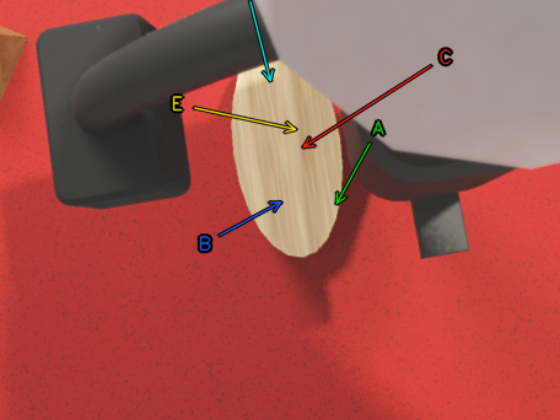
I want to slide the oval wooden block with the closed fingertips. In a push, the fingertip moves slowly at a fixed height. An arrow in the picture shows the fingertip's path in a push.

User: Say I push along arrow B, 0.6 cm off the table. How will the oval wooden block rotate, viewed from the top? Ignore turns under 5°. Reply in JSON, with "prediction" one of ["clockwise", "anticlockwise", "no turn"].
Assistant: {"prediction": "anticlockwise"}
